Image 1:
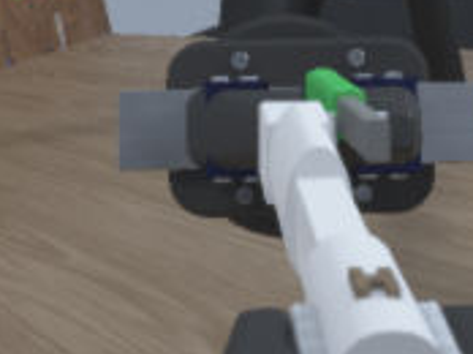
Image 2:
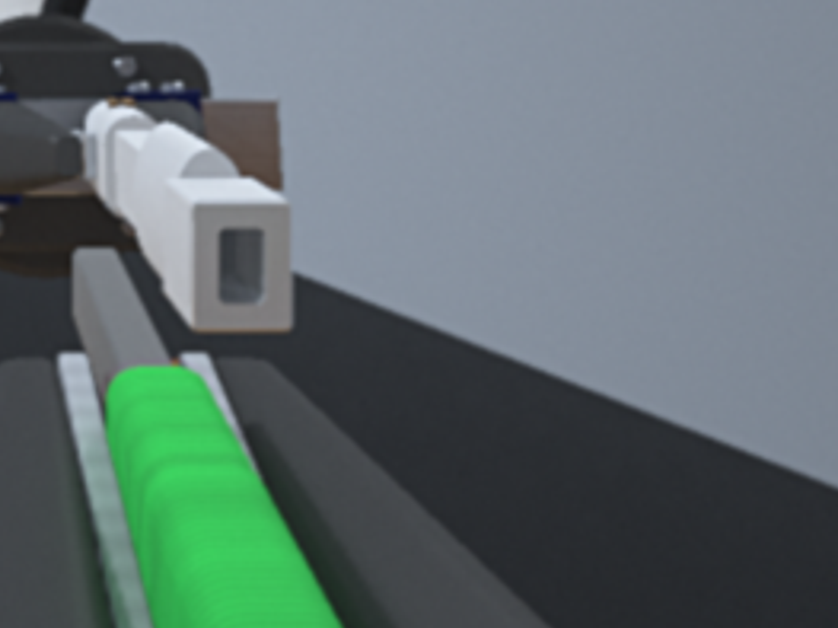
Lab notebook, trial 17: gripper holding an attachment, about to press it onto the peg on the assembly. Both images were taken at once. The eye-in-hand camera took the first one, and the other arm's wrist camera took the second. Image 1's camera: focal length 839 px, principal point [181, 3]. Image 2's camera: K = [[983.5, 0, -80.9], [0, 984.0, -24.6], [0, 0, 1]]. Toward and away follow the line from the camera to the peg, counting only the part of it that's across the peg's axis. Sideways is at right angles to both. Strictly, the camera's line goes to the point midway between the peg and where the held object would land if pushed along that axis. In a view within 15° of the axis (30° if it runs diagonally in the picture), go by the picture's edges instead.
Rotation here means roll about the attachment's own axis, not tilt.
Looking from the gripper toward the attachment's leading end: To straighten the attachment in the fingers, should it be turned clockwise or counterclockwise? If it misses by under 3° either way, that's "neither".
neither
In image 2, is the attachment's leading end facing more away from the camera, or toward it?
toward
